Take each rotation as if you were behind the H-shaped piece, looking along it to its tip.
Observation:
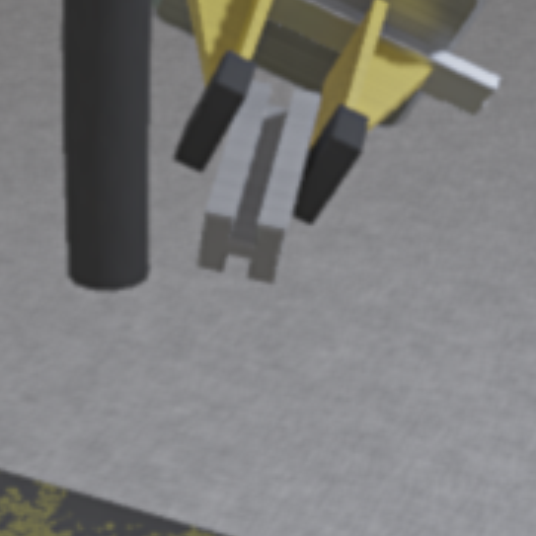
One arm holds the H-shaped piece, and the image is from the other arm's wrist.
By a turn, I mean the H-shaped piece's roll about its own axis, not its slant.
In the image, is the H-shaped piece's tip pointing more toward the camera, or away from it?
toward

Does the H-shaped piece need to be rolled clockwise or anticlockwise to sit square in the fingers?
anticlockwise

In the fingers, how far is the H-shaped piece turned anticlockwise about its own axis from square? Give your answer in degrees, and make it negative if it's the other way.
-16
